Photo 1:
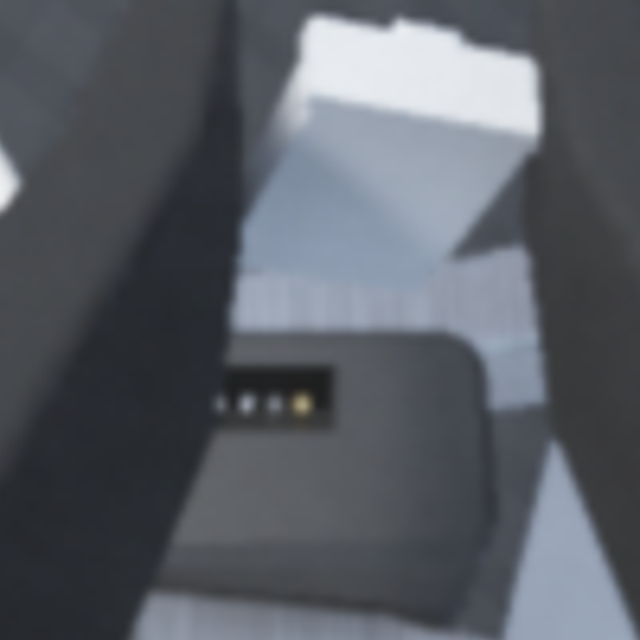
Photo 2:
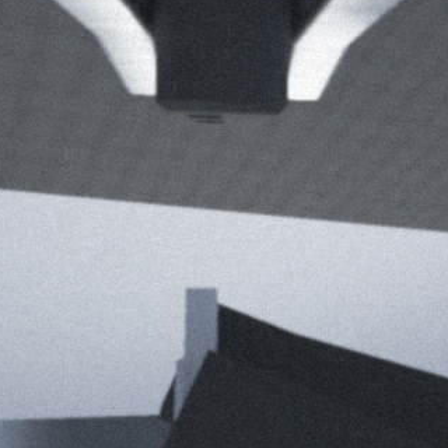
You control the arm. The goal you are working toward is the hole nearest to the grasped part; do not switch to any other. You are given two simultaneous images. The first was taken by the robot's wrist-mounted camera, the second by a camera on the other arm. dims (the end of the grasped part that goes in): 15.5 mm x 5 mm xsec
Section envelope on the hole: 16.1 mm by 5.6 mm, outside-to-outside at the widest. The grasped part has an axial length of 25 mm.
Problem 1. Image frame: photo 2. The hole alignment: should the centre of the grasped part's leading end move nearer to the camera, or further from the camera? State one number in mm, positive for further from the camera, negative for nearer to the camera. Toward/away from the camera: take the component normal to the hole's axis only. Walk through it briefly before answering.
Photo 2: leading end at [202, 290], hole at [205, 117]
Photo 1: leading end at [321, 248], hole at [247, 398]
Let g be the gap along the axis, d the offset away from photo 2's camera, and s the offset to the right in photo 2
s ≈ -0.3 mm
In photo 2 it looks 28.6 mm out along the axis: 1.0 g + 0.03 d = 28.6
In photo 1 it looks 5.5 mm across the axis (right is positive): -1.0 d - 0.07 s = 5.5
Solving: g = 28.8 mm, d = -5.5 mm
So: +5.5
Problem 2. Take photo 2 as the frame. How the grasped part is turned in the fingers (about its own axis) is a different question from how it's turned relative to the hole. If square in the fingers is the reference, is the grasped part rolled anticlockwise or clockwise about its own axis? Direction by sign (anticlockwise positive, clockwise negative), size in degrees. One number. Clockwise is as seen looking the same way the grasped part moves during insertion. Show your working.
Across its leading end, its midline runs from [187, 290] to [217, 291]
Square in the fingers, that would run from [187, 290] to [217, 291]
So it's rolled about 0°
So: 0
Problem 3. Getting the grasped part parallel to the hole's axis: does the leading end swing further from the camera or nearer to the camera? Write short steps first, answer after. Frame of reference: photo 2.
If it were straight, the grasped part would be seen about 101° from end-on
It's seen about 86° from end-on
Its back end leans 101 - 86 = 15° nearer to the camera, so its leading end points further from the camera
So: Nearer
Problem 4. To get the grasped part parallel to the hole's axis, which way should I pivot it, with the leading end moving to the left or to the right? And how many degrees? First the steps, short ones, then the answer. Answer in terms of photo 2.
Leading end at [202, 290]
10 mm back along its center line: [200, 350]
If it were straight, that would be at [201, 348]
The difference has a component of 1.0 px to the left
At about 6.01 px/mm, that's 1.0 / 6.01 = 0.2 mm
Its back end leans asin(0.2 / 10) = 1° that way, so its leading end points to the right
So: Left, 1°
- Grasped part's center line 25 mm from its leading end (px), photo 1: [432, 78]
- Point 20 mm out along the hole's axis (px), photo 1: [248, 300]
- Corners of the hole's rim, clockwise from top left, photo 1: [159, 365], [336, 365], [336, 431], [154, 432]
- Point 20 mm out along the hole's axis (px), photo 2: [204, 234]
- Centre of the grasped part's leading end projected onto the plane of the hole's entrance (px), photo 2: [203, 115]
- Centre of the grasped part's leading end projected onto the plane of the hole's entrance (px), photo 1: [308, 397]
